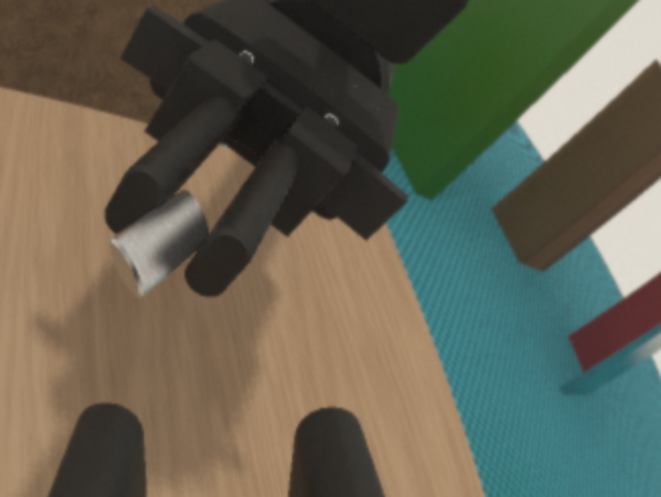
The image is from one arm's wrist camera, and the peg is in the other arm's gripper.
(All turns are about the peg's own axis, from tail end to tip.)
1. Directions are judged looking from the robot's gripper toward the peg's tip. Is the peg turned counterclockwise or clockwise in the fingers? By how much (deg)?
Counterclockwise, 30°

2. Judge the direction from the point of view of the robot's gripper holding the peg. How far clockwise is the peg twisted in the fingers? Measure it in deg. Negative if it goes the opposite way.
-30

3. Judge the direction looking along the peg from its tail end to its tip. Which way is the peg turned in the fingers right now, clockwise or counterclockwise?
Counterclockwise

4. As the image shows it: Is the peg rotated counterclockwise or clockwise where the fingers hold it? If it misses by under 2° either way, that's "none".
Clockwise
